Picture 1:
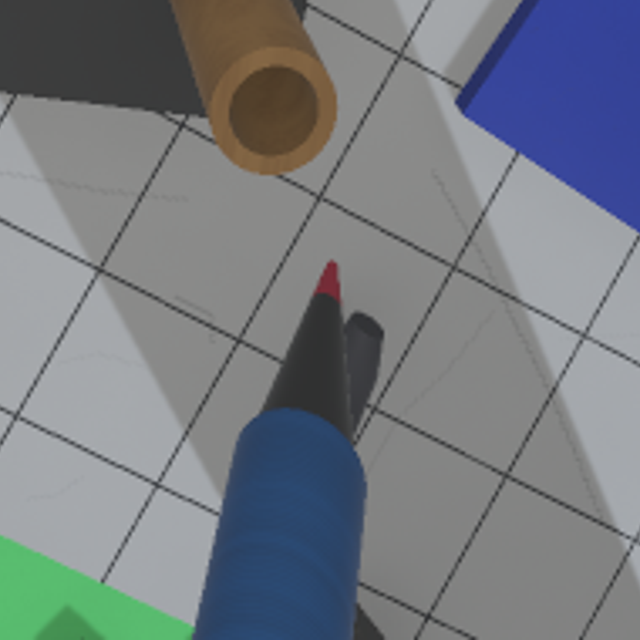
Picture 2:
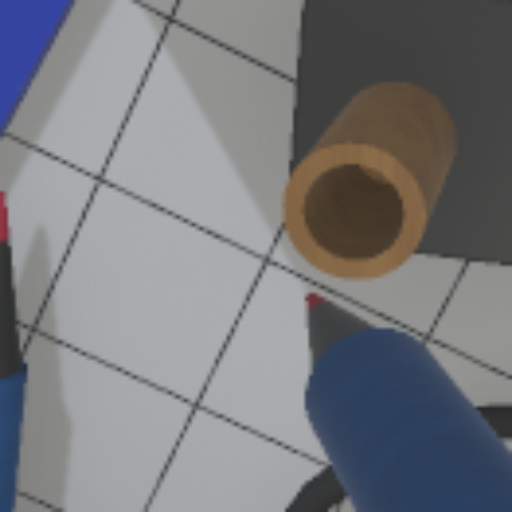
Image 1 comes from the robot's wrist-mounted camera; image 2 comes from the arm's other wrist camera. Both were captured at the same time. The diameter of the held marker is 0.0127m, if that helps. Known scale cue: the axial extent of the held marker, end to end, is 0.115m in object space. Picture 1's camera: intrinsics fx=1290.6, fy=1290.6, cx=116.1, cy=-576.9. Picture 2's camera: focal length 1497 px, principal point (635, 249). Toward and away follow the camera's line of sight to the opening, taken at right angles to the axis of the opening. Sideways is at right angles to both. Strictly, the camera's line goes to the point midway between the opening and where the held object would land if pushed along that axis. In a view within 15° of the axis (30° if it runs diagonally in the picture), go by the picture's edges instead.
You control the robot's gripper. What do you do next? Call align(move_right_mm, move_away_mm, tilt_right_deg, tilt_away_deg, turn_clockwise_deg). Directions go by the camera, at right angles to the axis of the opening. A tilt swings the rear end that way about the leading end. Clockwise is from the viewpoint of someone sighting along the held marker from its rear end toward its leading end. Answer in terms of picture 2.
align(-0.7, 0.3, -18, 13, 0)
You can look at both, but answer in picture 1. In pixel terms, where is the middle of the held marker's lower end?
(332, 265)
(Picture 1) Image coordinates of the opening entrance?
(274, 111)
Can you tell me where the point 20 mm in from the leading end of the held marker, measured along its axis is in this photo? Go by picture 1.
(312, 393)
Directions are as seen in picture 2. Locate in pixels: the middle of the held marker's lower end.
(311, 297)
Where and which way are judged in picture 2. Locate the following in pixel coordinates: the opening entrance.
(353, 212)
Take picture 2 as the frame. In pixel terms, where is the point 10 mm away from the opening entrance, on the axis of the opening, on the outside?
(340, 235)
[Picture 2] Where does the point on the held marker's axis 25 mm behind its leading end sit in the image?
(361, 374)
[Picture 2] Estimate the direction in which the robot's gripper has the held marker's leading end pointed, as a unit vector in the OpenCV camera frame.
[-0.38, -0.26, 0.89]
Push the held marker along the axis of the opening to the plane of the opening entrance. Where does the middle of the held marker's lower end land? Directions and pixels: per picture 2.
(359, 213)
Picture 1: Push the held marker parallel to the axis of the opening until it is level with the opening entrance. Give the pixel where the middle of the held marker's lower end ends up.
(269, 110)
